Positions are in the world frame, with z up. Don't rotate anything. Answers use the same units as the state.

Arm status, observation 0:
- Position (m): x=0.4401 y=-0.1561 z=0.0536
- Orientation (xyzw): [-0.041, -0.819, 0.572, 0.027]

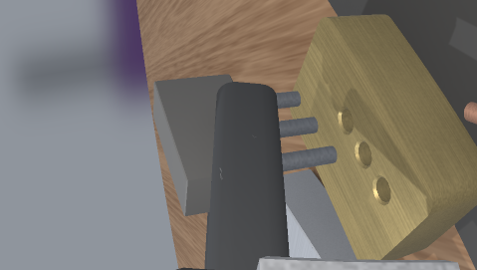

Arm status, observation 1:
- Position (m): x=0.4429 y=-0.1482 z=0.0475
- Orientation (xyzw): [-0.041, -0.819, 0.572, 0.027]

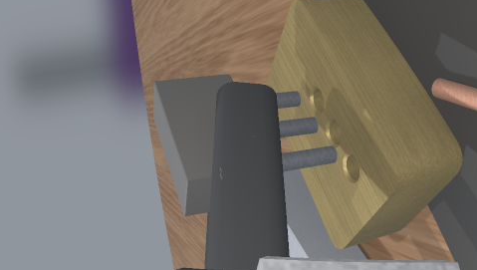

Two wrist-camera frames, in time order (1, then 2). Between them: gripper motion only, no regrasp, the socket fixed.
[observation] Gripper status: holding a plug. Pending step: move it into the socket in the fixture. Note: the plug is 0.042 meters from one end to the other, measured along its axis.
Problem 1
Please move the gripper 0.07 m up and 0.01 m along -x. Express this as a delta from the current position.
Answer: x=-0.0100 y=0.0000 z=0.0700
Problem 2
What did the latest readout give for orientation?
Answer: [-0.041, -0.819, 0.572, 0.027]
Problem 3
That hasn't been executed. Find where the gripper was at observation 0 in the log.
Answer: x=0.4401 y=-0.1561 z=0.0536
